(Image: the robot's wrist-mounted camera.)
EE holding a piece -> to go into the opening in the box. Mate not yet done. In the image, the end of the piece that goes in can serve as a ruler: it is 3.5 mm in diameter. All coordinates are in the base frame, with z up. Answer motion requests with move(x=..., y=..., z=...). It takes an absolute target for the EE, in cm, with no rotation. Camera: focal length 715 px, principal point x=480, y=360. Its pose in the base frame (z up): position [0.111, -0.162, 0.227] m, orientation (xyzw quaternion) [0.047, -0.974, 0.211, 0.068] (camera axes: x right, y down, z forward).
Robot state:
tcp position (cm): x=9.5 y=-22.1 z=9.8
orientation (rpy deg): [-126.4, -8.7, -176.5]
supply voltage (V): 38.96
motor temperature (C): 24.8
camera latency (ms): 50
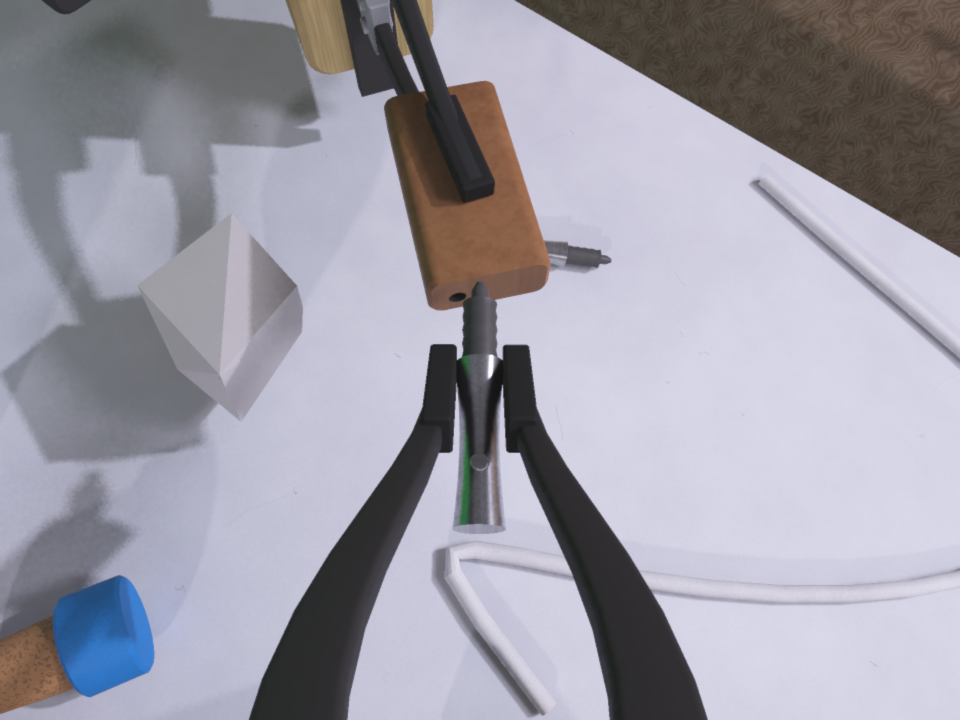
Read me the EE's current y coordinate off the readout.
-22.1

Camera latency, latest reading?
50 ms

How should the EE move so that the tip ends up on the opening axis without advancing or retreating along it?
move(x=9.7, y=-22.0, z=8.8)
